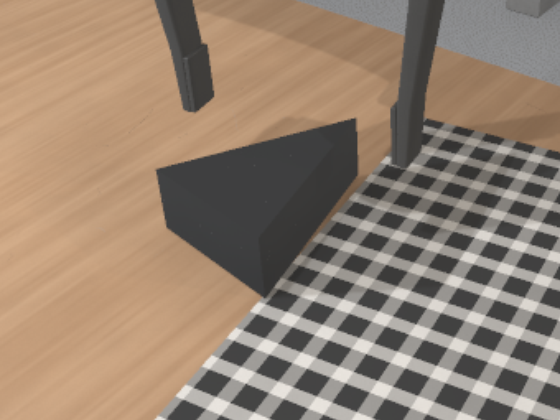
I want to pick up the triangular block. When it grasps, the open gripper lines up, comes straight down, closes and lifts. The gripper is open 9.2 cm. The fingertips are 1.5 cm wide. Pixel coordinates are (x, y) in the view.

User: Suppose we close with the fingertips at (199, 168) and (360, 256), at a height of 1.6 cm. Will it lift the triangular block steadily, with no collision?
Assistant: Yes
